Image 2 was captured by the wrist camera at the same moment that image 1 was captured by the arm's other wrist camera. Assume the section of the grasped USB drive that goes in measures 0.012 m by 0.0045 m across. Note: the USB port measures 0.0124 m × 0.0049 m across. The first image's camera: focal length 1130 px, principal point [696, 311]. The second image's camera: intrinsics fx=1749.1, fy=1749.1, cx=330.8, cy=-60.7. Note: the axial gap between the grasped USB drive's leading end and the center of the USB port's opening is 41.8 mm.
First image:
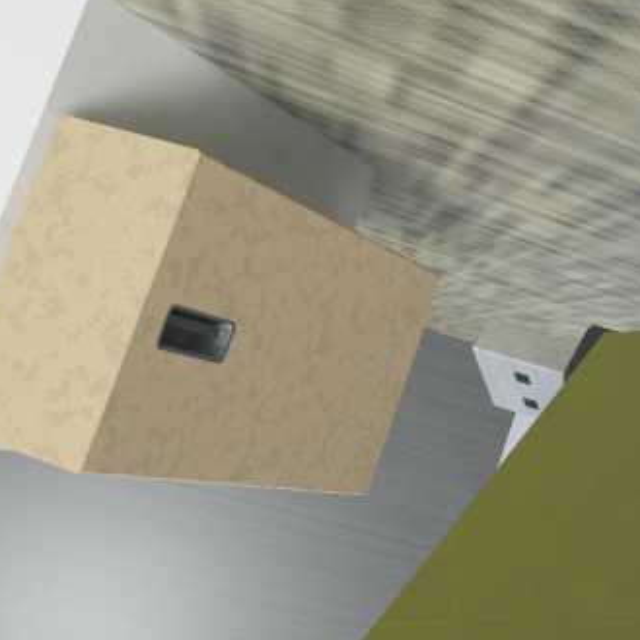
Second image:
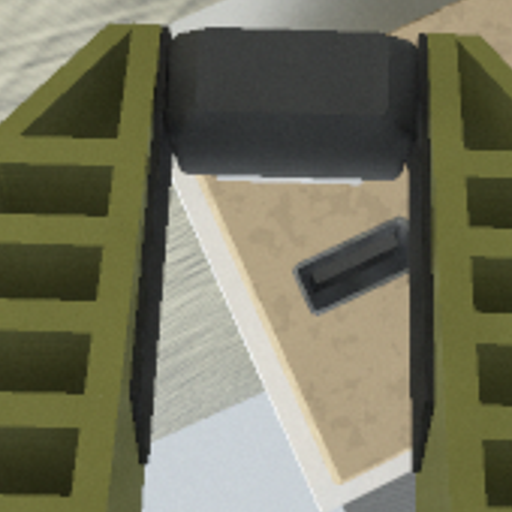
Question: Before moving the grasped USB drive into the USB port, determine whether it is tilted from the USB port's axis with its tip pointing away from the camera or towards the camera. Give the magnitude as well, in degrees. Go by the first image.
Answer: 0.0°

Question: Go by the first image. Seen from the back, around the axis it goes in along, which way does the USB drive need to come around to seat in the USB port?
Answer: Counterclockwise

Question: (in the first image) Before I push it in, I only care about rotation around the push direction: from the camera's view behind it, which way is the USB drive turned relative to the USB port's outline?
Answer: Clockwise

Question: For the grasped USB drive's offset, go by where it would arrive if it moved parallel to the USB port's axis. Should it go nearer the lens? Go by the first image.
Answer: No

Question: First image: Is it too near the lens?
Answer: Yes

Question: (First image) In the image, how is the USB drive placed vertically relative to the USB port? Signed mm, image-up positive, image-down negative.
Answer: +7 mm

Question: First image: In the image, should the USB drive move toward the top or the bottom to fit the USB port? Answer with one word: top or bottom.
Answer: bottom
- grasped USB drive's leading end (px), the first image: [490, 362]
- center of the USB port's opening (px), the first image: [197, 335]
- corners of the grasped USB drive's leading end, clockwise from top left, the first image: [489, 316], [509, 375], [492, 405], [470, 347]
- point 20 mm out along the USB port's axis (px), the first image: [330, 377]
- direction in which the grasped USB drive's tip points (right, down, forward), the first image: [-0.93, -0.25, 0.26]
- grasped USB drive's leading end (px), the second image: [290, 155]
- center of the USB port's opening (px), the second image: [358, 265]
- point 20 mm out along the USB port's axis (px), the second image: [368, 242]
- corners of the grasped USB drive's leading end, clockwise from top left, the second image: [219, 126], [363, 131], [362, 185], [216, 180]
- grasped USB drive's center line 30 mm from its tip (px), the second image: [293, 79]
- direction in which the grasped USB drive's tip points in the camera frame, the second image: [-0.03, 0.29, 0.96]
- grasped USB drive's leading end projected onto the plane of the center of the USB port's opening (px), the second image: [288, 222]
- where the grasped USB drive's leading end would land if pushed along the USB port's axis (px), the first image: [193, 273]

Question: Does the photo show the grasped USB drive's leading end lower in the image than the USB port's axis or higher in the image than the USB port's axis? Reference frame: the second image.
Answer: higher

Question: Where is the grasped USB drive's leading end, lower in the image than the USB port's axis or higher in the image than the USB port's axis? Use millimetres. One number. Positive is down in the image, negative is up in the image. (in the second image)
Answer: -4
